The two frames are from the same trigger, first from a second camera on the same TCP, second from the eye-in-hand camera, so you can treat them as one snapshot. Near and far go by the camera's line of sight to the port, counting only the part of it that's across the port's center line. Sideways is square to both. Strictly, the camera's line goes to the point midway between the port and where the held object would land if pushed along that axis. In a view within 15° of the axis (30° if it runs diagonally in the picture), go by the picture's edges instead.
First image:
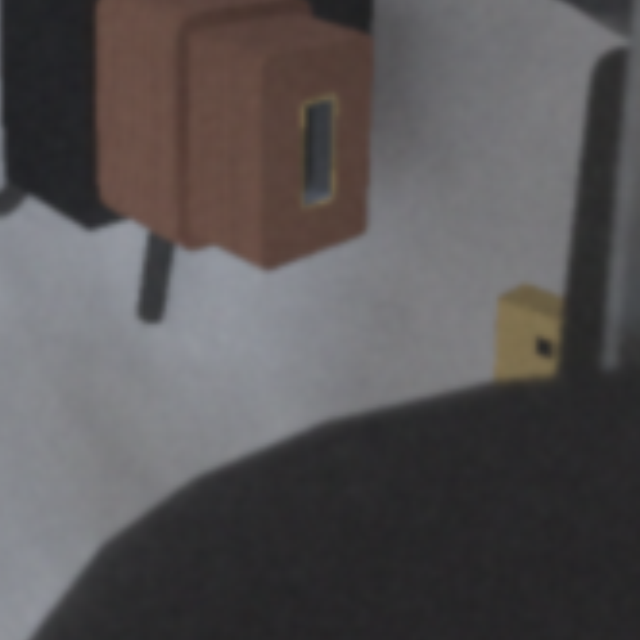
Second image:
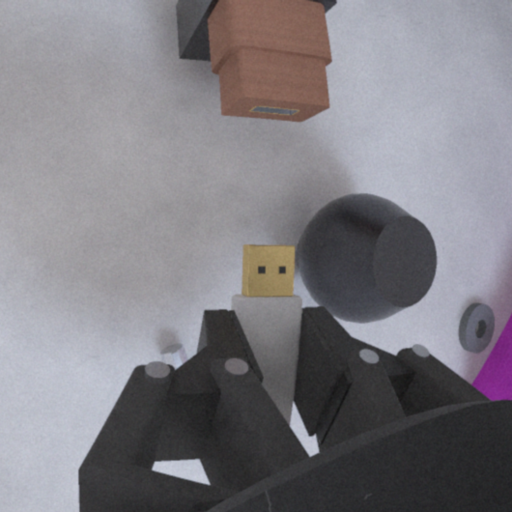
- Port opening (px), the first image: x=317, y=152
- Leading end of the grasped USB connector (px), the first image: x=507, y=343
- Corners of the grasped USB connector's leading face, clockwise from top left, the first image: x=495, y=296, x=524, y=280, x=518, y=387, x=491, y=405
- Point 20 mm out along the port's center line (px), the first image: x=449, y=202
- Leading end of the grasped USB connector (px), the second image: x=269, y=245
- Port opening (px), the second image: x=274, y=110
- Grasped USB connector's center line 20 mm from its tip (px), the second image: x=265, y=328
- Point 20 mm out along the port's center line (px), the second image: x=278, y=184
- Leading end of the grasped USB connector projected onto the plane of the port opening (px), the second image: x=264, y=97
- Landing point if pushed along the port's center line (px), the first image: x=254, y=231
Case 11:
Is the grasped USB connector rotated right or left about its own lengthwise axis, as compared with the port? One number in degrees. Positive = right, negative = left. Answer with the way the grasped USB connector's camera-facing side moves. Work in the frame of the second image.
-1
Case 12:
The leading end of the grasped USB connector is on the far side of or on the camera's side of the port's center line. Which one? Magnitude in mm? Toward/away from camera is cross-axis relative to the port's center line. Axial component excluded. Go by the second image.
12.1 mm to the camera's side
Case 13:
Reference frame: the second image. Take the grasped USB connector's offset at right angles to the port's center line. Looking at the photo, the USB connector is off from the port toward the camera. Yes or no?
Yes
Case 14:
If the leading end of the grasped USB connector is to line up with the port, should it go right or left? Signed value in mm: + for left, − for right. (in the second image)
-2.4
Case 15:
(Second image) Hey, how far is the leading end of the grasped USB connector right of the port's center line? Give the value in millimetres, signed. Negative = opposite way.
-2.4
